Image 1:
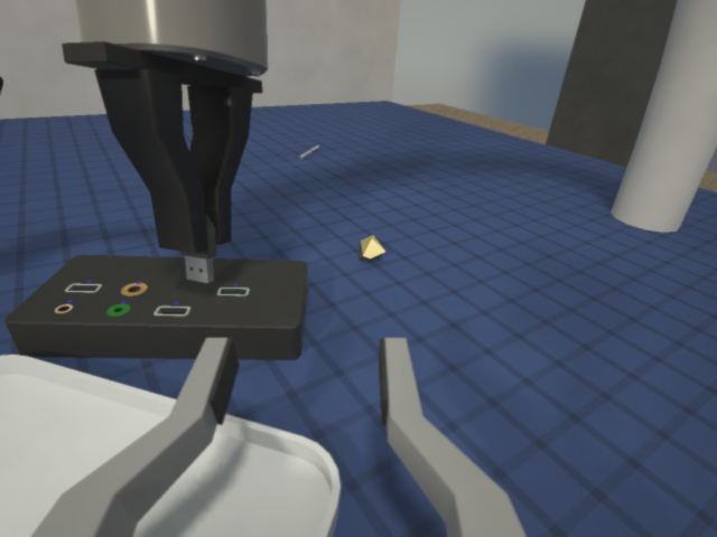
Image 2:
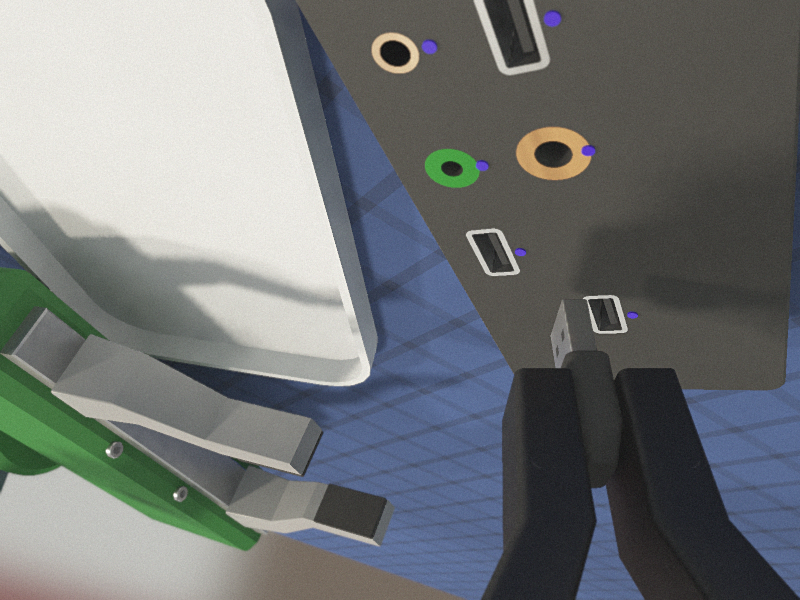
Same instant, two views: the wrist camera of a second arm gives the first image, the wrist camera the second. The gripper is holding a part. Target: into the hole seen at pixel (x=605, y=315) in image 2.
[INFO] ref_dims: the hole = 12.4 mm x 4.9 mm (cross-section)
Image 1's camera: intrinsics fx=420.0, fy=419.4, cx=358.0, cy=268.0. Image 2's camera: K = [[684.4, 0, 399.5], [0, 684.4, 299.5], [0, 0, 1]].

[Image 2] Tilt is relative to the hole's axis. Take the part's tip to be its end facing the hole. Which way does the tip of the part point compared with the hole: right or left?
Left

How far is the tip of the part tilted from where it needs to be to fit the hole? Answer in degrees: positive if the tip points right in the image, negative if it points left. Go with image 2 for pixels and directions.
-13°

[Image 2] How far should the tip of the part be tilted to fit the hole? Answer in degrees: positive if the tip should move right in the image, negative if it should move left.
+13°

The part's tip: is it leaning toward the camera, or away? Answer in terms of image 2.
away

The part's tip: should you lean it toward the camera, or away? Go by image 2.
toward

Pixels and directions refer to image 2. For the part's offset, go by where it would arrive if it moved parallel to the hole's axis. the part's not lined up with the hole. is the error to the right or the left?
to the left

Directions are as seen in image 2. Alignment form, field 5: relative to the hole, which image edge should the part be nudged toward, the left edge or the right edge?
Right edge

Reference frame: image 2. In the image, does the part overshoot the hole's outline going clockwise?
Yes.

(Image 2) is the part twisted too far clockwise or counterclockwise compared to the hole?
clockwise

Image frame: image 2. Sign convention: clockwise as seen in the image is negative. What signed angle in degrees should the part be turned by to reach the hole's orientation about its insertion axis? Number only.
23

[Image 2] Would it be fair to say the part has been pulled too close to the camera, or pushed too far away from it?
pulled

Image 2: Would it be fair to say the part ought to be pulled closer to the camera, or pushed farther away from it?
pushed

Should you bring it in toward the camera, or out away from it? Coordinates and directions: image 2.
Out away from it
